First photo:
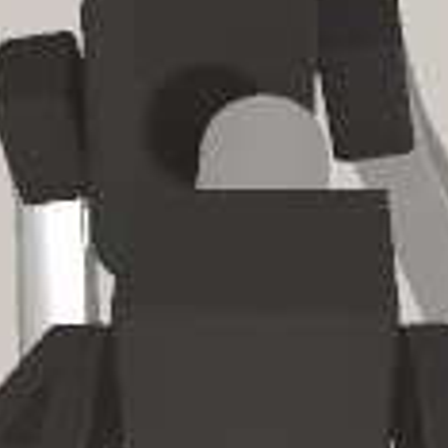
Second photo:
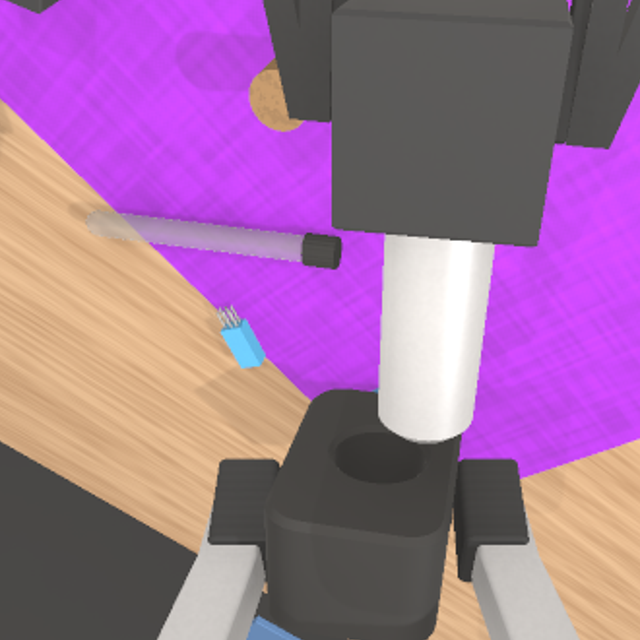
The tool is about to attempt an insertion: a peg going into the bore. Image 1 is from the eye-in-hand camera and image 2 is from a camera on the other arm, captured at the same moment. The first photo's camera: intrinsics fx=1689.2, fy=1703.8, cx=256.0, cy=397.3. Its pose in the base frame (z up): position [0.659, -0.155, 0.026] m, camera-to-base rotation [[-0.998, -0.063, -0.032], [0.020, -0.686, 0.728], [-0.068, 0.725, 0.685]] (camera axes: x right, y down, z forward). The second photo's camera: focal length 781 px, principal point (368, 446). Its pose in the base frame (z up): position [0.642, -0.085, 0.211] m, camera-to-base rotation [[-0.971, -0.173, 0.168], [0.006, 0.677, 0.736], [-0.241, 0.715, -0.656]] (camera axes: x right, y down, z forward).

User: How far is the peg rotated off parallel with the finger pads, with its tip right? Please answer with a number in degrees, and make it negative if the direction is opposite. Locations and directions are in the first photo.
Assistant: 1

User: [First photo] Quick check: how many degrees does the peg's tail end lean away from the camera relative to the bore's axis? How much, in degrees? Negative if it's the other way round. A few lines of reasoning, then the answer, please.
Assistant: Tip at (264, 147)
50 mm back along its center line: (255, 402)
If it were straight, that would be at (265, 371)
The difference has a component of 31.7 px away from the camera
At about 10.58 px/mm, that's 31.7 / 10.58 = 3.0 mm
Its tail end leans asin(3.0 / 50) = 3° that way, so its tip points toward the camera
So: 3

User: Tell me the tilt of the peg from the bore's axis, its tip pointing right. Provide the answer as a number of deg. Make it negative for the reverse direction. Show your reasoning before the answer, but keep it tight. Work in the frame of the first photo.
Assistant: Tip at (264, 147)
50 mm back along its center line: (255, 402)
If it were straight, that would be at (265, 371)
The difference has a component of 8.0 px left
At about 12.03 px/mm, that's 8.0 / 12.03 = 0.7 mm
Its tail end leans asin(0.7 / 50) = 1° that way, so its tip points right
So: 1
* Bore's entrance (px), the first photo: (209, 131)
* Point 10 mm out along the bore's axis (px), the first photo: (207, 165)
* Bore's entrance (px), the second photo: (379, 452)
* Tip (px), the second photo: (424, 423)
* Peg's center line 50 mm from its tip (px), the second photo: (456, 45)
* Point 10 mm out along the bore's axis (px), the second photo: (384, 395)
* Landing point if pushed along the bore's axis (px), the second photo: (420, 456)
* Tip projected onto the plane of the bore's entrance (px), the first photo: (264, 127)
